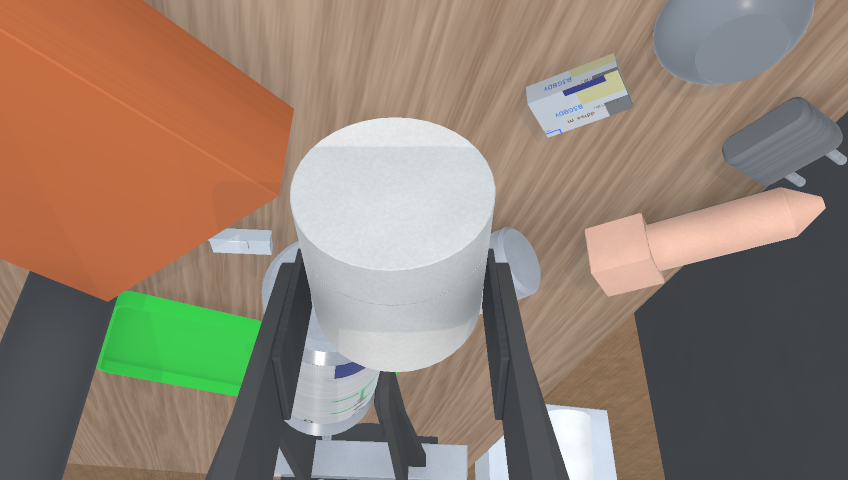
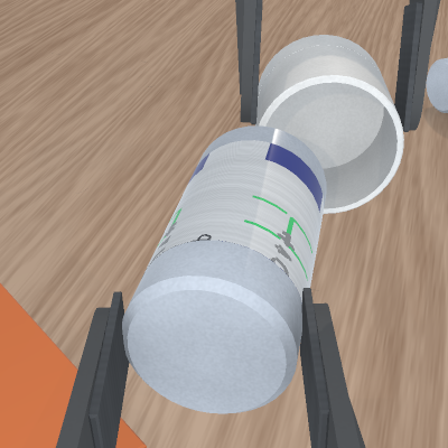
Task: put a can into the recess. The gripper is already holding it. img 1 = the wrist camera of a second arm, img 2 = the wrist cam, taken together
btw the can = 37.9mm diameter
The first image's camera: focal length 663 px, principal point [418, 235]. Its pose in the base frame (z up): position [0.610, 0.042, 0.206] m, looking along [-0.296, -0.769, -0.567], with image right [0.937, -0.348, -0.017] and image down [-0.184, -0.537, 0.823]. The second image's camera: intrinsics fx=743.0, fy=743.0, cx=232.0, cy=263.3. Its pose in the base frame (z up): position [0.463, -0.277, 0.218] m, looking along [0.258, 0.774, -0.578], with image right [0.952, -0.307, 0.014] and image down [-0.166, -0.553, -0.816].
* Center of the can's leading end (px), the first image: [330, 286]
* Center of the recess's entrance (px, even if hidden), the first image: [397, 297]
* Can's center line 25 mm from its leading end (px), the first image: [327, 326]
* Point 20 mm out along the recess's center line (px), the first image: [399, 335]
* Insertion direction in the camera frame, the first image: [0.00, -0.62, -0.79]
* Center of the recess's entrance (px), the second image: [328, 148]
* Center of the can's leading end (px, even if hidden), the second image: [261, 183]
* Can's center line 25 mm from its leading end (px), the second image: [246, 229]
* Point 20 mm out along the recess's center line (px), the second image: [334, 177]
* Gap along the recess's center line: 8 mm
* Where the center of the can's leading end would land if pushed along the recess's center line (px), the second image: [261, 172]
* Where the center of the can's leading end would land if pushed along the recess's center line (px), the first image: [327, 270]
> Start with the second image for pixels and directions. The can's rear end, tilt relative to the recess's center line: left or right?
Left
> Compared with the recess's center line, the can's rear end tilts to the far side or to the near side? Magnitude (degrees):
2.4° to the far side
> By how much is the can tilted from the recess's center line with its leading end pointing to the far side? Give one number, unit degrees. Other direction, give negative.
-2.4
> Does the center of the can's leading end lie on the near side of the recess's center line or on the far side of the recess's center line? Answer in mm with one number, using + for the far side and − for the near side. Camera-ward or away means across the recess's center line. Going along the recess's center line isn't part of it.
6
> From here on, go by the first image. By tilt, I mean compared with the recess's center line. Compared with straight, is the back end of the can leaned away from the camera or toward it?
Away from the camera
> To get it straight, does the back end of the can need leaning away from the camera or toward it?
Toward the camera
